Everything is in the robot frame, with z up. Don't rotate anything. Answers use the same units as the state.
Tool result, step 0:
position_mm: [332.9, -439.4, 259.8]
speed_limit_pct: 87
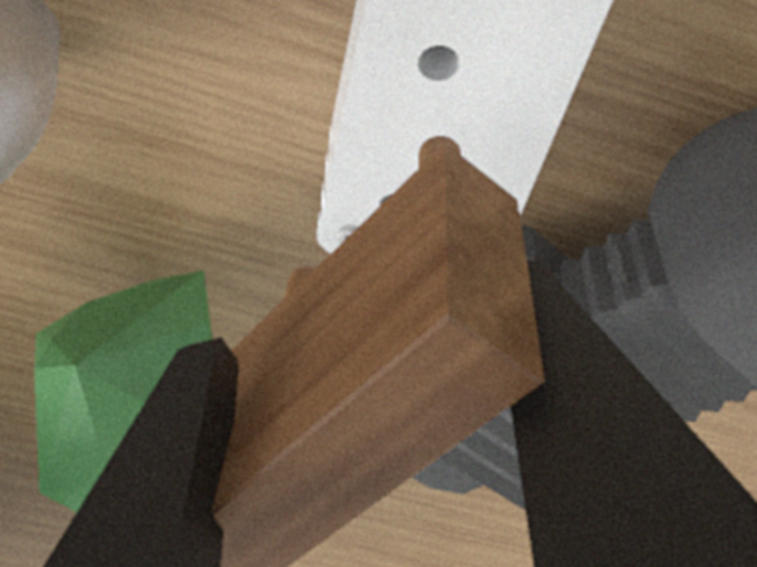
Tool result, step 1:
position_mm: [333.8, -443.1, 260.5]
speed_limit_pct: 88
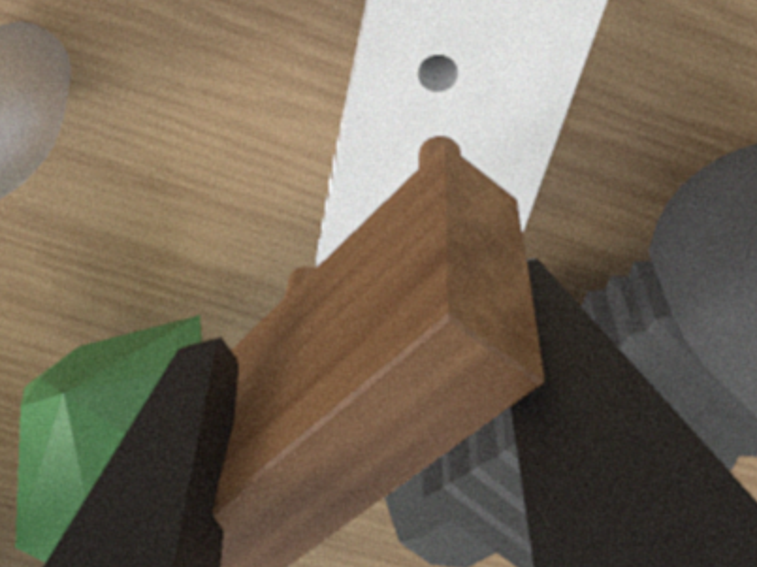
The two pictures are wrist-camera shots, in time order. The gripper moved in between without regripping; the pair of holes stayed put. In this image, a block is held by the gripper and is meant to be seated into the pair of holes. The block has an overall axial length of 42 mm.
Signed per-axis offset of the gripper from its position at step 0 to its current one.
[0.9, -3.7, 0.7]
